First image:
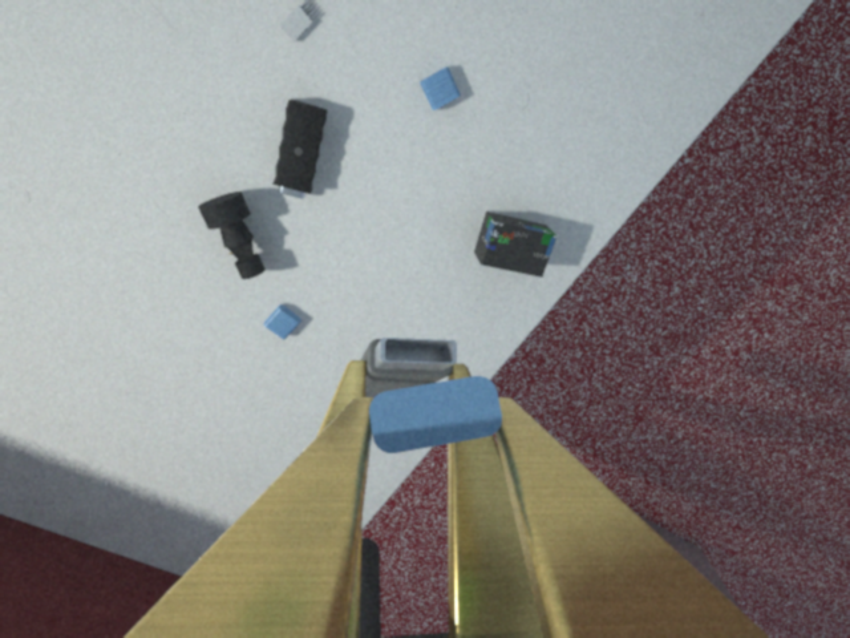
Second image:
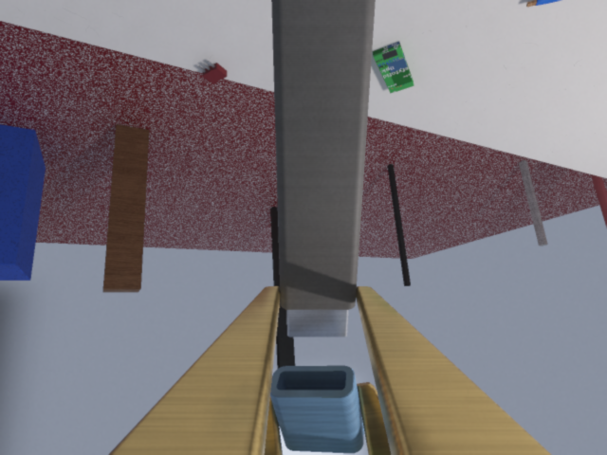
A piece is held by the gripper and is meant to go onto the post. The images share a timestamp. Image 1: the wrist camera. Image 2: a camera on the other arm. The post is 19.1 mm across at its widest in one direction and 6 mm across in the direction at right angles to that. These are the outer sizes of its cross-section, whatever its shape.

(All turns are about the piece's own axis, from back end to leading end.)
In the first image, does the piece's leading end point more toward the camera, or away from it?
away

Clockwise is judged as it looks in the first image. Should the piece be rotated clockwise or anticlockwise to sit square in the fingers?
clockwise

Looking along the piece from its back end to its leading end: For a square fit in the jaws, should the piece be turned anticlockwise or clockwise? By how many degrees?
10 deg clockwise
